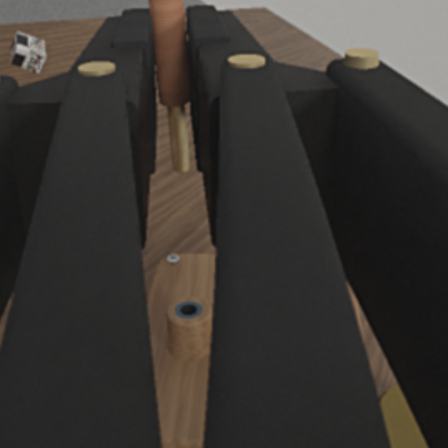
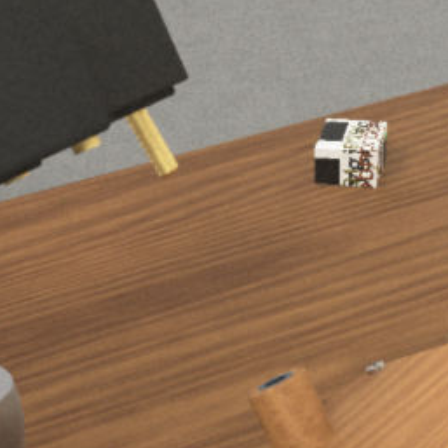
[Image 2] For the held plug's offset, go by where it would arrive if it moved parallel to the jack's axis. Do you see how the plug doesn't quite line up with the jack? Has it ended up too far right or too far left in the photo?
It's ended up too far left.
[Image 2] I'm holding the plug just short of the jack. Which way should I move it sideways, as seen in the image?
Right.
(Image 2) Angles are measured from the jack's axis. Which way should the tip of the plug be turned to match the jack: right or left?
Left
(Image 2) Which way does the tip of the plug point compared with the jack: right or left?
Right
